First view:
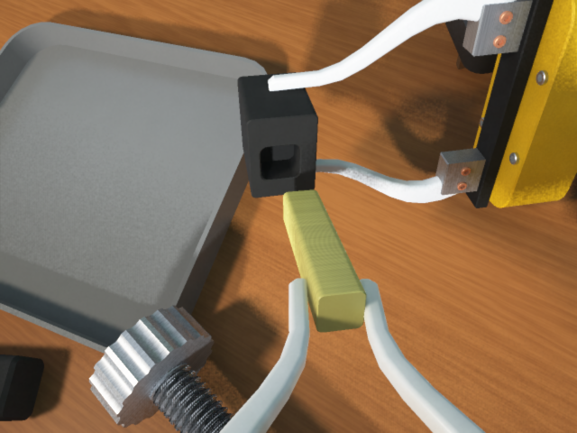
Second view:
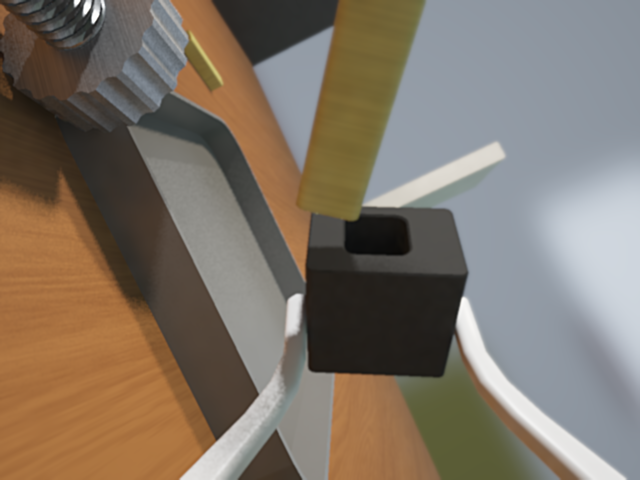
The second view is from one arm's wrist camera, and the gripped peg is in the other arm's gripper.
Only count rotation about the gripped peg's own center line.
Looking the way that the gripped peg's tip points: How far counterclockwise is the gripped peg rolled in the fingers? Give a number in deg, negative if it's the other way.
1
